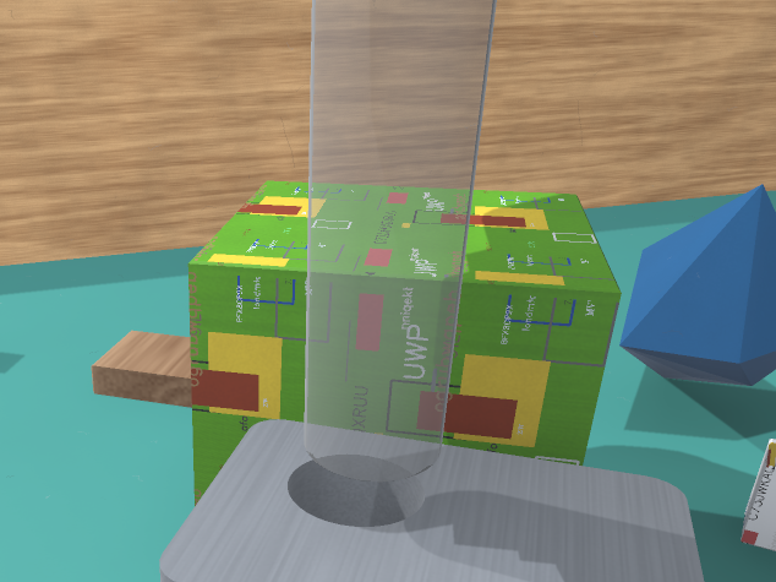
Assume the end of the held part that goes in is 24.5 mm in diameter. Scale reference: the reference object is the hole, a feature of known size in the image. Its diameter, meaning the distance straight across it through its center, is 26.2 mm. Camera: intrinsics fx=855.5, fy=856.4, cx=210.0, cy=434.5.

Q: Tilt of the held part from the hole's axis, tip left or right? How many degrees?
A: 1° right
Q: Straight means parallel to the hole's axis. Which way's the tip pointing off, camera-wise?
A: Away from the camera.
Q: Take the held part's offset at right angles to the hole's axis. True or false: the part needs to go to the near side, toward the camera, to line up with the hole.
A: False
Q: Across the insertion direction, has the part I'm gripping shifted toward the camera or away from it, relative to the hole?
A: It has shifted toward the camera.
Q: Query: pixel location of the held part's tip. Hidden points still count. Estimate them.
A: (371, 446)
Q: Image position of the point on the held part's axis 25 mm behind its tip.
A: (380, 320)
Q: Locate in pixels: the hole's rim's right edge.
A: (424, 494)
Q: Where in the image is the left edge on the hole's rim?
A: (287, 481)
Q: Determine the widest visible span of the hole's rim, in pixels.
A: 138
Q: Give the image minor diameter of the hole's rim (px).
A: 72
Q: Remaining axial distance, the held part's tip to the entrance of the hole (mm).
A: 11.9 mm
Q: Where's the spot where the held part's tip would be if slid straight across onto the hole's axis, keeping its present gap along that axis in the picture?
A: (359, 433)
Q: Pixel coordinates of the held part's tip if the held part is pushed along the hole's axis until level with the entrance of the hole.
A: (366, 501)
